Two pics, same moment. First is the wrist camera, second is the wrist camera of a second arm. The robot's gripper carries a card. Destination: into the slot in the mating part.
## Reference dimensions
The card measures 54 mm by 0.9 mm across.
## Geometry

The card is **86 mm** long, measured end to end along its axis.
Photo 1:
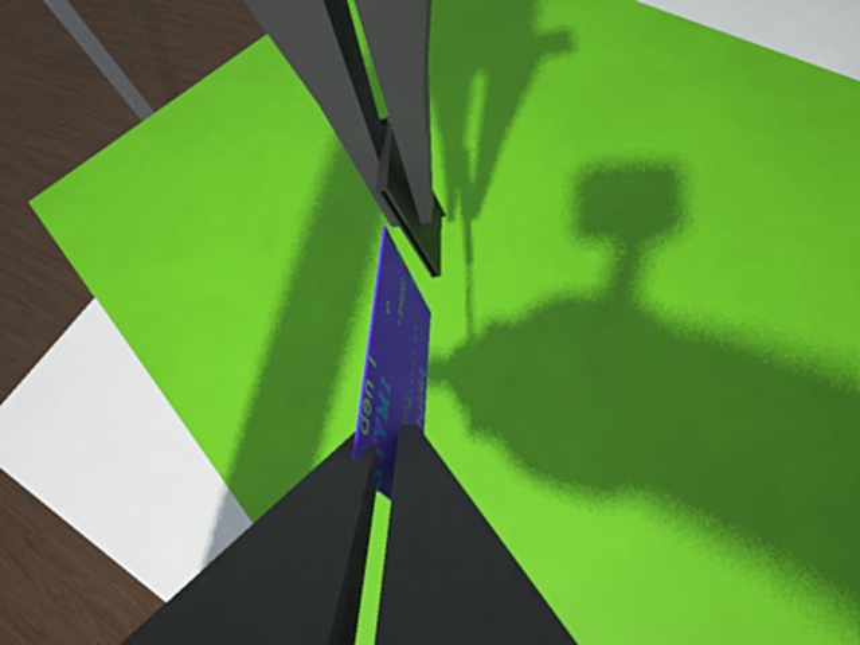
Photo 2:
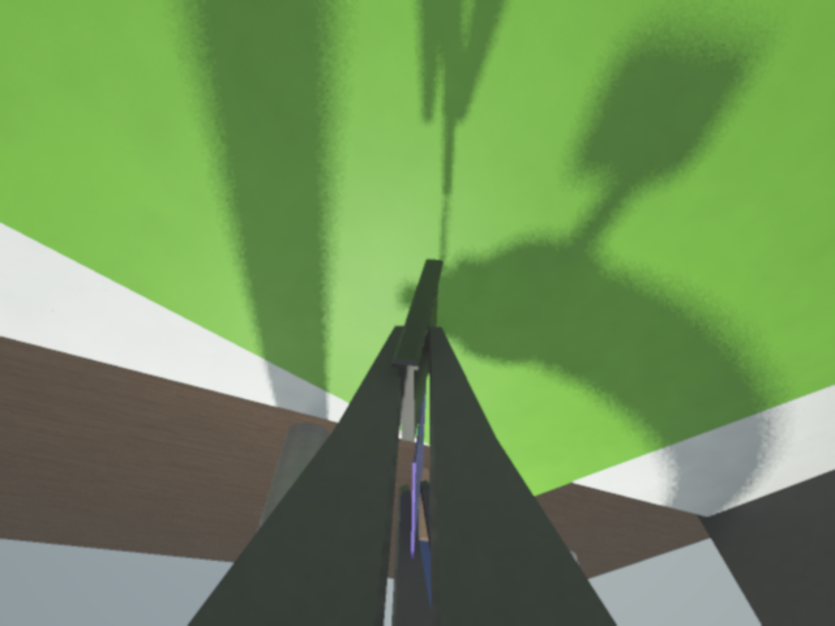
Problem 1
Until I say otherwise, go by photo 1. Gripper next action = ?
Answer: Tilt the card's rear end 2.6° further from the camera, pivoting on its tip. Roll it 3.7° anticlockwise, as seen from its rear end. Then push it straight in.

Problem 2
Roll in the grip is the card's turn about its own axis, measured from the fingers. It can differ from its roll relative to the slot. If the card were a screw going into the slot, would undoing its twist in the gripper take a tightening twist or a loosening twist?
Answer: It would take a tightening twist of 18.7 degrees.
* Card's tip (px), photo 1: x=409, y=273
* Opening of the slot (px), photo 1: x=411, y=237
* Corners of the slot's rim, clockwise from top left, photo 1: x=380, y=192, x=385, y=191, x=437, y=274, x=433, y=275
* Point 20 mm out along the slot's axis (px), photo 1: x=409, y=278
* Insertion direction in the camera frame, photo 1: [0.02, -0.86, 0.51]
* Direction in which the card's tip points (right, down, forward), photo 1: [0.05, -0.83, 0.55]
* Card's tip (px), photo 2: x=421, y=406
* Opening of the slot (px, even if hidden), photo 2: x=421, y=378
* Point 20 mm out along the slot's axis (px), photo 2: x=421, y=409
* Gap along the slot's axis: 17.8 mm
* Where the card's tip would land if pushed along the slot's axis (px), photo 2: x=421, y=378
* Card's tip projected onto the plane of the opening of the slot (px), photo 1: x=411, y=237
